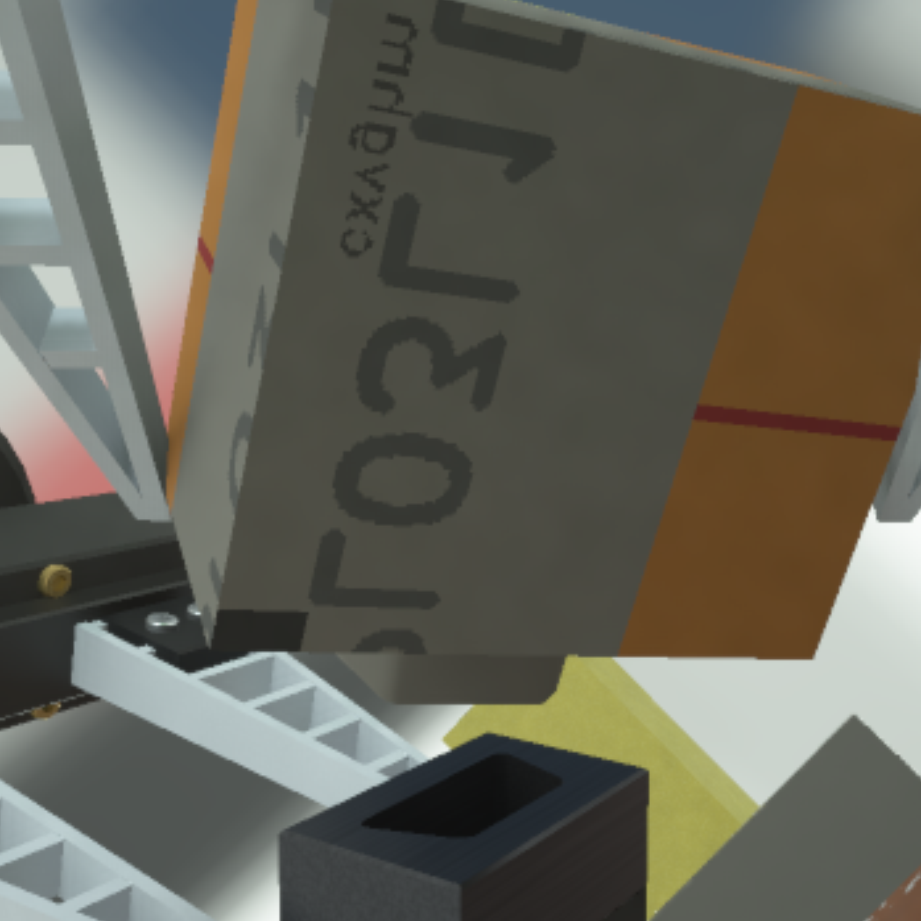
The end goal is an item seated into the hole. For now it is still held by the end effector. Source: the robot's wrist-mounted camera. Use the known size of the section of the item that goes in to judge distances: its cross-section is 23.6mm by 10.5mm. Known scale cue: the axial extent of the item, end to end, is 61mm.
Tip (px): (454, 674)
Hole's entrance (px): (475, 796)
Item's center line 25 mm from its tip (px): (517, 437)
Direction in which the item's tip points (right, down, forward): [-0.24, 0.91, 0.35]
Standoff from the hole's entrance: 13 mm
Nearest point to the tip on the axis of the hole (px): (476, 666)
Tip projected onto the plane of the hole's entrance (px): (454, 806)

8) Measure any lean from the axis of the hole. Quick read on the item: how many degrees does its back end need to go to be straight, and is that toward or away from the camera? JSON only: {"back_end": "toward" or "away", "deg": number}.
{"back_end": "away", "deg": 15}

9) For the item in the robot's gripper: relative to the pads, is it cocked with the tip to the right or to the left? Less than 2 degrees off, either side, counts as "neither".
Left

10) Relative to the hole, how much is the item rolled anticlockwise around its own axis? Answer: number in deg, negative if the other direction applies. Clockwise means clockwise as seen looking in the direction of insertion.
-33

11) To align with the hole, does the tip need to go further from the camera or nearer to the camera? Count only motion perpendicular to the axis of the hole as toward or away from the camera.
Further

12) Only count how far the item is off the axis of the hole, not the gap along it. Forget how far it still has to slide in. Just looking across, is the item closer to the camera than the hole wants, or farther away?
closer

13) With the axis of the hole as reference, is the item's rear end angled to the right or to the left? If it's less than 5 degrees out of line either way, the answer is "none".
Right

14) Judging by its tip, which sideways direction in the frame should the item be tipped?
Right
